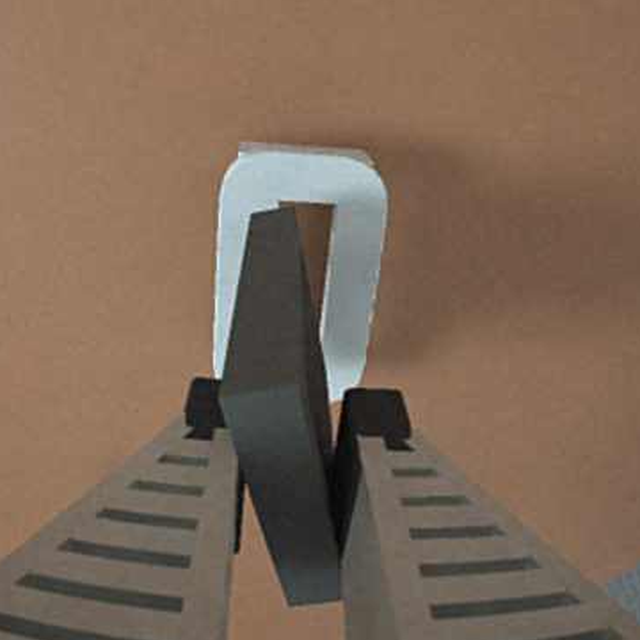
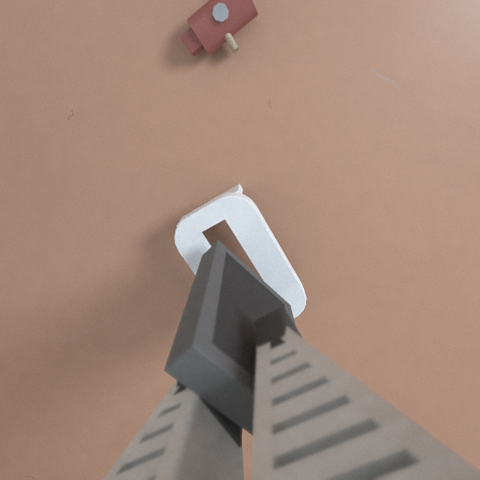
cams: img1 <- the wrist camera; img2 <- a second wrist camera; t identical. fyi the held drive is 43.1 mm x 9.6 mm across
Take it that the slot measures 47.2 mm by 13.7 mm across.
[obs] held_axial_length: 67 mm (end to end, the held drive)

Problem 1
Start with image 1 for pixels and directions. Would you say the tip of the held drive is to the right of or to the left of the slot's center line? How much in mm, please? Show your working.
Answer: Tip at (290, 297), slot at (299, 296)
Gap along the axis ≈ 6.9 mm
Pushed straight in, it lands at (289, 284)
Its miss has a component of 8.5 px to the left
Scale that way ≈ 4.17 px/mm
Offset = 8.5 / 4.17 = 2.0 mm
=> left, 2.0 mm
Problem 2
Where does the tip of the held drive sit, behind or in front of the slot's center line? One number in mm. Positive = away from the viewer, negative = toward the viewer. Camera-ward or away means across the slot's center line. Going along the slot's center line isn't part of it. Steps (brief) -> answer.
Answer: Image 1: tip at (290, 297), slot at (299, 296)
Image 2: tip at (247, 280), slot at (239, 270)
Let g be the gap along the axis, d the offset away from image 1's camera, and s the offset to the right in image 1
s ≈ -2.0 mm
In image 1 it looks -0.1 mm out along the axis: 0.43 g + 0.9 d + 0.01 s = -0.1
In image 2 it looks 3.9 mm out along the axis: 0.46 g - 0.61 d + 0.64 s = 3.9
Solving: g = 6.8 mm, d = -3.3 mm
=> -3.3
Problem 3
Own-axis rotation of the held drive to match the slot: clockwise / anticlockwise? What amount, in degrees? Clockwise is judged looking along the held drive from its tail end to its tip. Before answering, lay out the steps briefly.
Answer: Across its tip, its midline runs from (270, 300) to (311, 293)
Matched to the slot, that would run from (269, 295) to (311, 298)
So it's rolled about 15° anticlockwise
=> clockwise, 15°
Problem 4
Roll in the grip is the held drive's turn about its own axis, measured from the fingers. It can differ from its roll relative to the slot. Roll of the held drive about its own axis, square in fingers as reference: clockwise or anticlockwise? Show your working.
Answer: Across its tip, its midline runs from (270, 300) to (311, 293)
Square in the fingers, that would run from (269, 295) to (311, 298)
So it's rolled about 15° anticlockwise
=> anticlockwise
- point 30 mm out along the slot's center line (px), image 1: (308, 361)
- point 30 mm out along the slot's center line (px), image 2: (236, 308)
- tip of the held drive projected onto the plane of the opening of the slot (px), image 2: (247, 273)
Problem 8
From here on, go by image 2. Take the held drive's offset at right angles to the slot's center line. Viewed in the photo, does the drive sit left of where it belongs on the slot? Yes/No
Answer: No
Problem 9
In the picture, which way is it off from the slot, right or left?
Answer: right
